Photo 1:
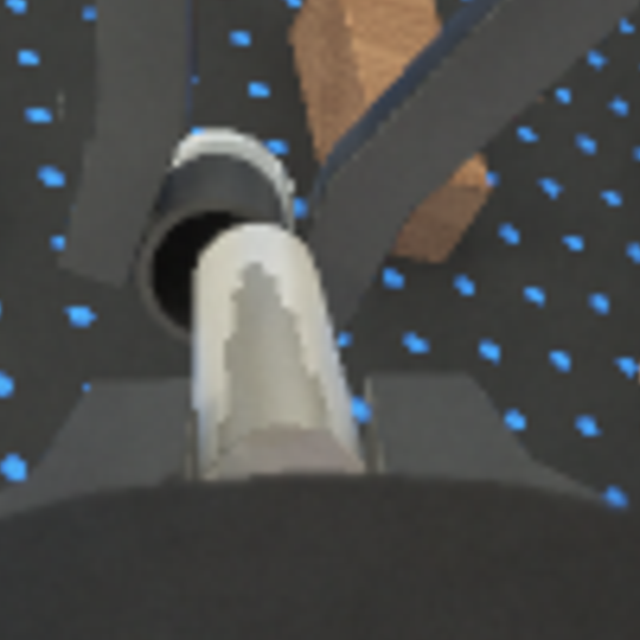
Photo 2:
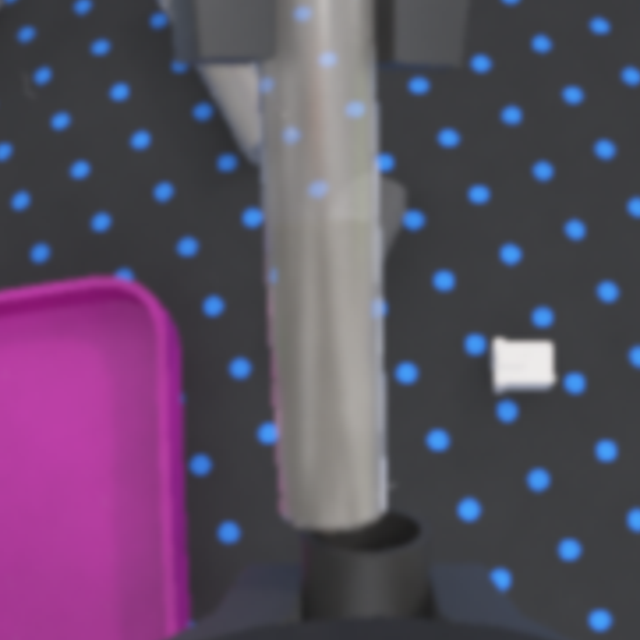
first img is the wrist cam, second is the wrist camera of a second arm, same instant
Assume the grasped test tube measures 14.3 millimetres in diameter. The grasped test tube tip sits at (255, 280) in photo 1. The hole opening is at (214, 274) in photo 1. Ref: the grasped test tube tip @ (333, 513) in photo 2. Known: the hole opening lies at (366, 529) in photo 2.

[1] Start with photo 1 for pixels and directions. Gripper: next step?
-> Shift the grasped test tube 0.5 cm to the left. Then push it straight in.
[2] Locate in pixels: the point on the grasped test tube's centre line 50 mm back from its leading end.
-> (275, 423)
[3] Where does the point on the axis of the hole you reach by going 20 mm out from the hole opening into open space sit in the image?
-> (213, 317)
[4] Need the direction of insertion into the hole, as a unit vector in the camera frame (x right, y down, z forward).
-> [-0.02, -0.36, 0.93]
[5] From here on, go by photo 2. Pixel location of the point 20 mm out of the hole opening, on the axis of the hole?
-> (366, 391)
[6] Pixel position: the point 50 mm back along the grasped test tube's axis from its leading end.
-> (318, 143)
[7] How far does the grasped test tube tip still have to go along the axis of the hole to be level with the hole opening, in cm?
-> 0.3 cm
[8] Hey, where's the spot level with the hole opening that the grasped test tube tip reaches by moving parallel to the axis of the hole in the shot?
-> (333, 533)
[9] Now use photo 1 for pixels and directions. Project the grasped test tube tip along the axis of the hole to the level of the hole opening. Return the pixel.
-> (255, 274)
